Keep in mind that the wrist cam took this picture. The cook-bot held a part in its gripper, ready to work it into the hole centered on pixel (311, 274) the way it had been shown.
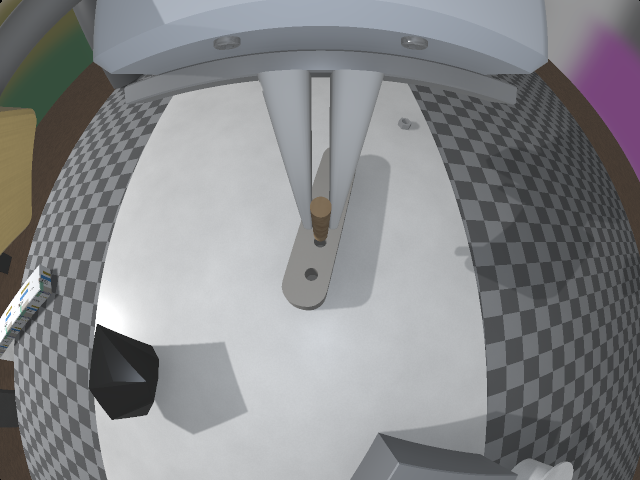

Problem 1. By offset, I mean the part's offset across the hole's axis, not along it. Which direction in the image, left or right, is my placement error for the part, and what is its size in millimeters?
Right, 5.2 mm

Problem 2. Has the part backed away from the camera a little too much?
Yes

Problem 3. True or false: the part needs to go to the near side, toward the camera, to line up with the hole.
True

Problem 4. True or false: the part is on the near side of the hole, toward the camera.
False

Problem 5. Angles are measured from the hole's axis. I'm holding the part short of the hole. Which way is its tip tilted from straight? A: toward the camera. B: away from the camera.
B

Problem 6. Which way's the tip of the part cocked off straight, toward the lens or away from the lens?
Away
